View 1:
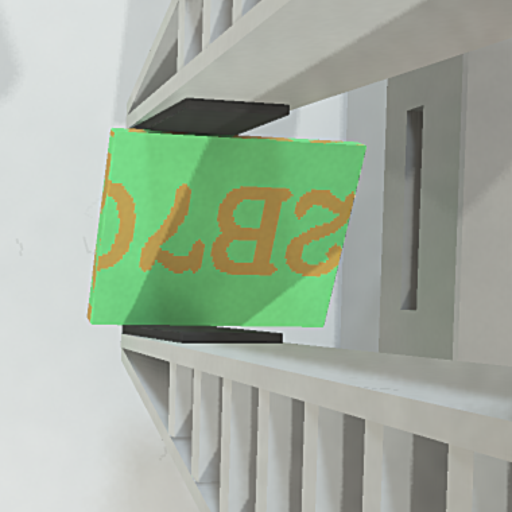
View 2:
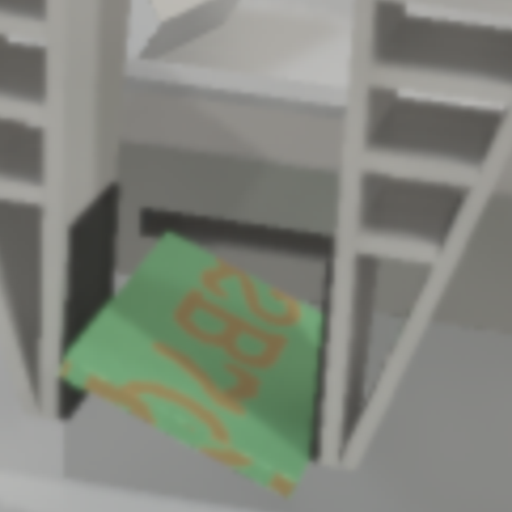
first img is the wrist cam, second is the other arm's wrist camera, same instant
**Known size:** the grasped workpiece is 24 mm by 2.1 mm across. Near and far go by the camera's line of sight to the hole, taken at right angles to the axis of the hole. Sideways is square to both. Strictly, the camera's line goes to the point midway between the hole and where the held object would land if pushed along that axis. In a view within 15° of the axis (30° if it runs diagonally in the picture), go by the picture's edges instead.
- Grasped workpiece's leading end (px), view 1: [341, 237]
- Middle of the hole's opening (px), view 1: [411, 209]
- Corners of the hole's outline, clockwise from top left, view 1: [407, 110], [423, 104], [416, 310], [400, 309]
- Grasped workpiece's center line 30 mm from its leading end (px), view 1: [115, 230]
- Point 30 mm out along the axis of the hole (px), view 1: [183, 201]
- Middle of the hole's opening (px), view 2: [249, 237]
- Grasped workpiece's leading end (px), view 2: [262, 291]
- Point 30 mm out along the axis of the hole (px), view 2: [171, 368]
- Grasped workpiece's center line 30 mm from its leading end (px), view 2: [183, 418]
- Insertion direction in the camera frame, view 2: [0.15, -0.27, 0.95]
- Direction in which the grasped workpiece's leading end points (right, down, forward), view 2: [0.15, -0.21, 0.97]
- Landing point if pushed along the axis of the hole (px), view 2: [280, 257]
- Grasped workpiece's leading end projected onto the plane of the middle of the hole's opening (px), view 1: [402, 239]
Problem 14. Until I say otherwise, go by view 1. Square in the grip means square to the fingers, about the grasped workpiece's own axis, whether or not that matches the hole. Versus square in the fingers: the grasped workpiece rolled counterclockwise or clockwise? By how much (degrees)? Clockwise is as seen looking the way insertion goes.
Clockwise, 21 degrees
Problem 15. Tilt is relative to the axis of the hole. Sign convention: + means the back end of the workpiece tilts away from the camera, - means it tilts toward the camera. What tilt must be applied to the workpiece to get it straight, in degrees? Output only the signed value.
+4
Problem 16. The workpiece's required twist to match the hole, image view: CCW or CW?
CCW
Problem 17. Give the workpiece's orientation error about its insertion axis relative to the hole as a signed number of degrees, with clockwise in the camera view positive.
21°
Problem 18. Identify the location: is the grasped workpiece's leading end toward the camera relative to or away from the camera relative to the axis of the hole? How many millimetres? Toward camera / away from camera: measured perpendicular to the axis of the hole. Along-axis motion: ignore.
Away, 1.5 mm
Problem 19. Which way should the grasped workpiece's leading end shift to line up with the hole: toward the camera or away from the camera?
Toward
